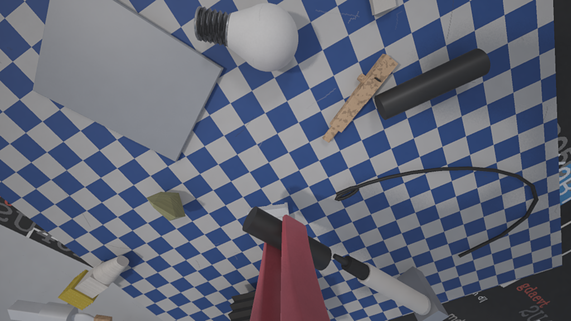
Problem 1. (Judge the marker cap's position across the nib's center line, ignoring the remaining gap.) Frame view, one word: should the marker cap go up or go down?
up

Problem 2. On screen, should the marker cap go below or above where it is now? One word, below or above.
above

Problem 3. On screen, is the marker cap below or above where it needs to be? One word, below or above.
below

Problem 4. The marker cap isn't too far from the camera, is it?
No, it isn't.

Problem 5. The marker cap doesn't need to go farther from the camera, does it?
Yes, it does.

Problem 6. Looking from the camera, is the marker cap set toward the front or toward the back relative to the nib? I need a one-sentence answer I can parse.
It is set toward the front.
